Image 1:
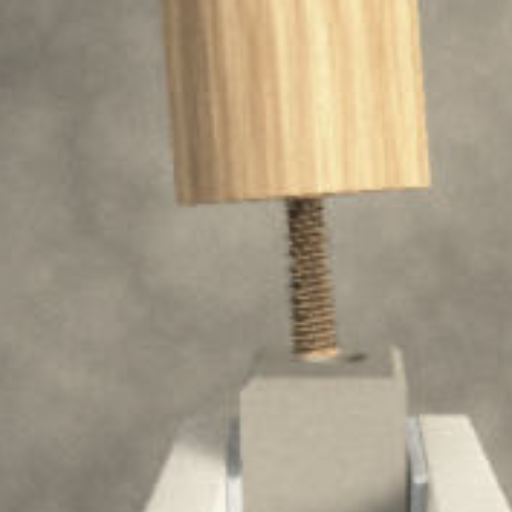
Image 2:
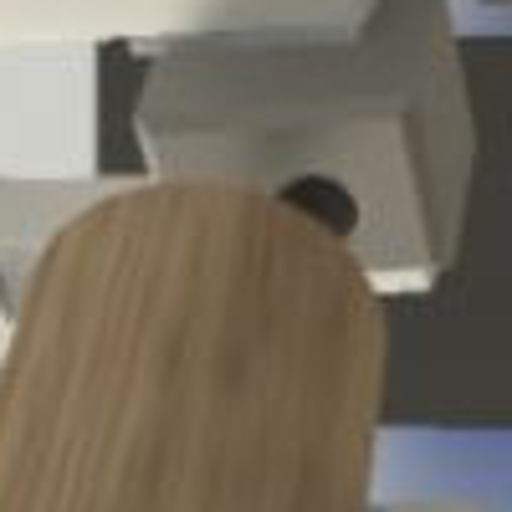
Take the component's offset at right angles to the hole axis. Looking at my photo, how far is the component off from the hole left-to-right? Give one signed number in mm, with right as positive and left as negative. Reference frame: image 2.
-7.6 mm
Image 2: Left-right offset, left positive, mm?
7.6 mm
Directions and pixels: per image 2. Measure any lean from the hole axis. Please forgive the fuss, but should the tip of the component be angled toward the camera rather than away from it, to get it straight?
Yes
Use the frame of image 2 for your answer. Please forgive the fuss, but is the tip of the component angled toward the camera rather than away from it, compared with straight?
No
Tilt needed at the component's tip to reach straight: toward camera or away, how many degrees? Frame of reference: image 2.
Toward, 6°
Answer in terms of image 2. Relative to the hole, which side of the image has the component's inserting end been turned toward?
Left
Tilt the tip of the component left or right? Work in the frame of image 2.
Right
